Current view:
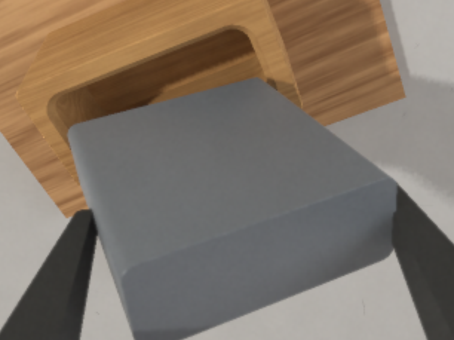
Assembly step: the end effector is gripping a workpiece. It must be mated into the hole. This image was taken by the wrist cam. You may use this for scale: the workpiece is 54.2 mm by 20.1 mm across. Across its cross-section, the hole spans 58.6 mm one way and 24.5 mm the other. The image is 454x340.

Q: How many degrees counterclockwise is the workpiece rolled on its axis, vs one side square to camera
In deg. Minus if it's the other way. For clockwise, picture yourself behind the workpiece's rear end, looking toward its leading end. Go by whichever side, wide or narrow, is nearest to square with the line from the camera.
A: -24

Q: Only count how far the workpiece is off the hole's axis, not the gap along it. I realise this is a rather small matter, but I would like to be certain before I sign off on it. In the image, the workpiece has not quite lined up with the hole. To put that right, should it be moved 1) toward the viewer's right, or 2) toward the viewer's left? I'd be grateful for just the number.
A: 2

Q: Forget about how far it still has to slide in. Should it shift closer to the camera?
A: Yes

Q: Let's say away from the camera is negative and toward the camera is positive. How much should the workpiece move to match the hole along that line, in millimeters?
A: +3.1 mm

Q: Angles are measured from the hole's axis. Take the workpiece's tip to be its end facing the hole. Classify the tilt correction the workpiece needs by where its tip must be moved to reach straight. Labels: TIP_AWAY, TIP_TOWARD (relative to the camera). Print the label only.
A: TIP_TOWARD

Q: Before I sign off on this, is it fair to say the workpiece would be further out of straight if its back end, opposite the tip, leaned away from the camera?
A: No

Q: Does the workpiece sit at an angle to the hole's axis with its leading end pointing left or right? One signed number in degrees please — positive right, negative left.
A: -19

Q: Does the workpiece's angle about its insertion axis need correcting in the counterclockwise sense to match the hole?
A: Yes.

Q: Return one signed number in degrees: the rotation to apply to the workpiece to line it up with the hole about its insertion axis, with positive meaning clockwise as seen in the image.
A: -18

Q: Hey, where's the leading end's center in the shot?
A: [175, 133]

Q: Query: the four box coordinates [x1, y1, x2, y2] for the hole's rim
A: [46, 26, 275, 168]

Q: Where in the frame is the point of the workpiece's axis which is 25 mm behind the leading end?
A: [208, 176]

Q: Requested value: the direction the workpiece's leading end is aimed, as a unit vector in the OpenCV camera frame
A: [-0.39, -0.39, 0.84]

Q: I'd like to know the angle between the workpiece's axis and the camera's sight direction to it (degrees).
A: 30

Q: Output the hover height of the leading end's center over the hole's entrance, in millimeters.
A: 10.3
